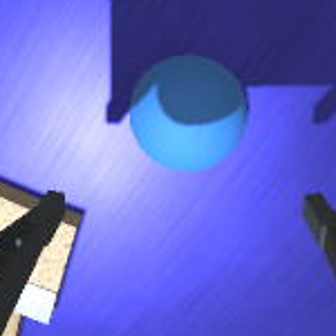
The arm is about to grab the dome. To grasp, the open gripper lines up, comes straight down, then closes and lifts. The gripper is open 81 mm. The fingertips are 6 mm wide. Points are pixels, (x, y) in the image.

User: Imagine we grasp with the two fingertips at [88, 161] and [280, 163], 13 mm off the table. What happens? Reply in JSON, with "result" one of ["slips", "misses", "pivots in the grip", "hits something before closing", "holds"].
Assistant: {"result": "slips"}
